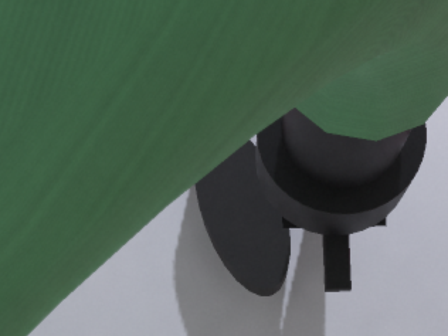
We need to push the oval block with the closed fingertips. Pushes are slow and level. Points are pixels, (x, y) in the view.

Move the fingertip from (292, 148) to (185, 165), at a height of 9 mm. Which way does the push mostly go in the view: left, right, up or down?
left

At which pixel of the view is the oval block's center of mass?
(241, 208)

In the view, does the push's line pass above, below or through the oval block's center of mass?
Above it

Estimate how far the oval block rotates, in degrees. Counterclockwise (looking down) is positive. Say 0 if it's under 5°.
46
